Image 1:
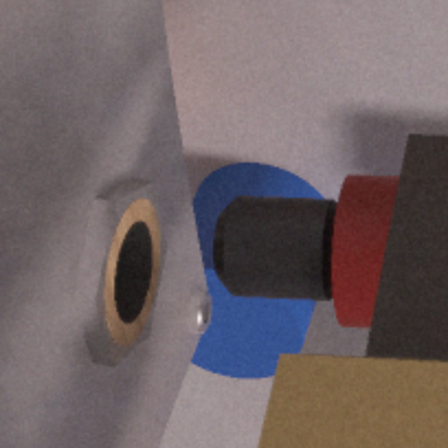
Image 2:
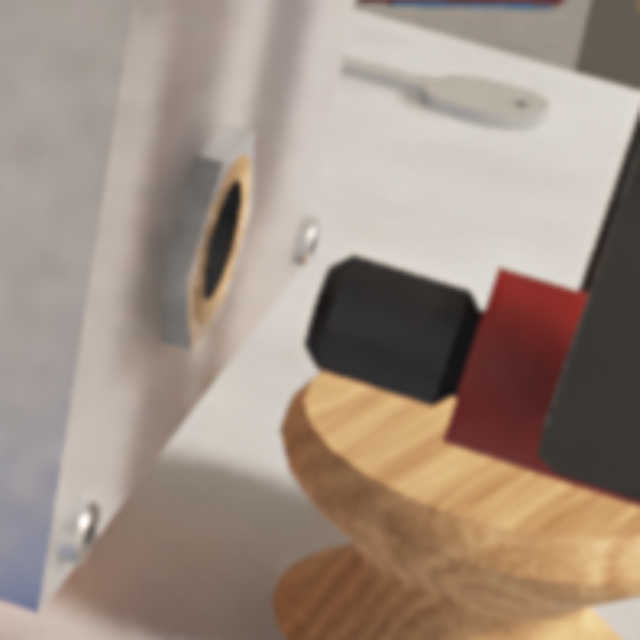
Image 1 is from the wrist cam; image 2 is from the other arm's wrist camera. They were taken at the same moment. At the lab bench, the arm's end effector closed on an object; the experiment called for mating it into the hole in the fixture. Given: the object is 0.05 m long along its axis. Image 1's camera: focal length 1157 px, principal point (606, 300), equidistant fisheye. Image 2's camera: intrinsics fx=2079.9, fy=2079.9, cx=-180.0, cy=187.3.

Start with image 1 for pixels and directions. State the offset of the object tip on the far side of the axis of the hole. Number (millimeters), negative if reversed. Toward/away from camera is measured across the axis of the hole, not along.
2.1
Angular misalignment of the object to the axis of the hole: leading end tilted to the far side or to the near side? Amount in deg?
near side, 1°
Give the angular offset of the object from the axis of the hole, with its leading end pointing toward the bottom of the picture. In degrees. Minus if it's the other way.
5
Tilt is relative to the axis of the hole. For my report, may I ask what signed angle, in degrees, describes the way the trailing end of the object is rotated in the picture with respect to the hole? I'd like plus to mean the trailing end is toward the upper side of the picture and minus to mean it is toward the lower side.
+5°
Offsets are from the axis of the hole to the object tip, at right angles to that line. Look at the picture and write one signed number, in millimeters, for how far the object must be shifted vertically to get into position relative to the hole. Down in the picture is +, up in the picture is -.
+4.3 mm
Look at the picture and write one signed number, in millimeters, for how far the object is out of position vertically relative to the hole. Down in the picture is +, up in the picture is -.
-4.3 mm
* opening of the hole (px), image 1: (133, 272)
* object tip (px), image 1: (222, 245)
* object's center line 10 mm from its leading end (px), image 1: (310, 249)
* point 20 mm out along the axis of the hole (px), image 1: (305, 296)
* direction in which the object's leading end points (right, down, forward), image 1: [-1.00, -0.05, -0.05]
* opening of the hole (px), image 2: (222, 239)
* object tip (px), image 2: (317, 306)
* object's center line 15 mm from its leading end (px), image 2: (481, 358)
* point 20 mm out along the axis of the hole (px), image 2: (441, 295)
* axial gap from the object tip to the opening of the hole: 9.3 mm
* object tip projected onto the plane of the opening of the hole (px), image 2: (218, 280)
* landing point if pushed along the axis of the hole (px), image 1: (145, 235)
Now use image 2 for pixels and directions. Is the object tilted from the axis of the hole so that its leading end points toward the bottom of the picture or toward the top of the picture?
up
